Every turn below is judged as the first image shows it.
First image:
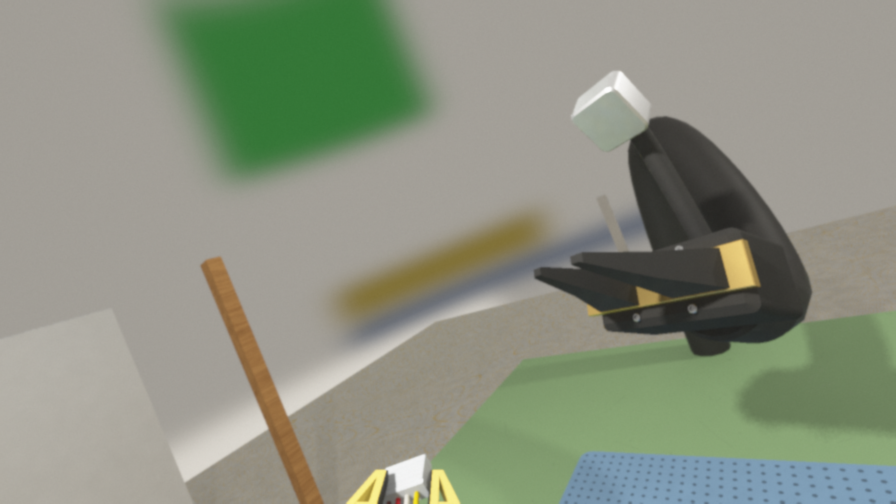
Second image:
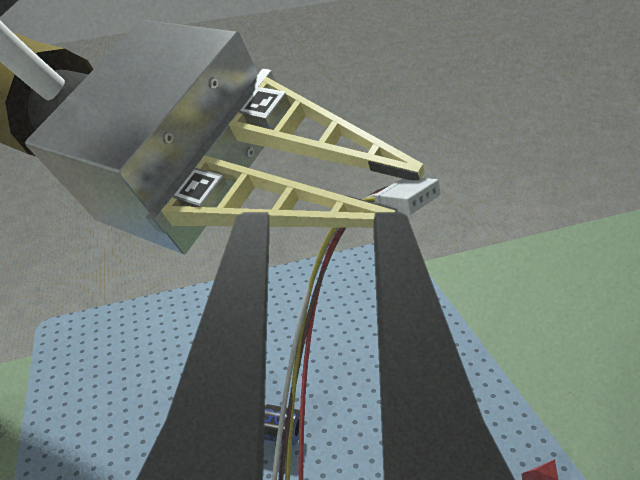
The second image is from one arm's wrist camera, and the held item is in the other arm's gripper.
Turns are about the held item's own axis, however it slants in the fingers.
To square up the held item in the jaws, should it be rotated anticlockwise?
no
